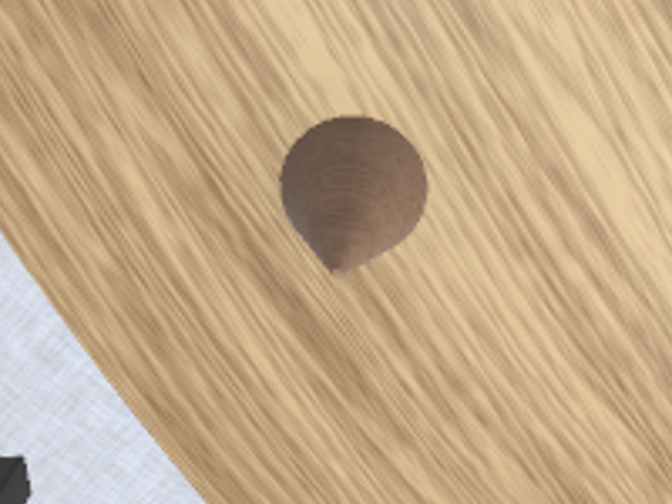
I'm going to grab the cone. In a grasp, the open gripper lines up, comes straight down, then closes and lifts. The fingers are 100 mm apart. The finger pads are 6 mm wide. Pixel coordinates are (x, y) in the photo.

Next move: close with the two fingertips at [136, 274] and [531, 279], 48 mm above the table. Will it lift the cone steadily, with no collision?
No
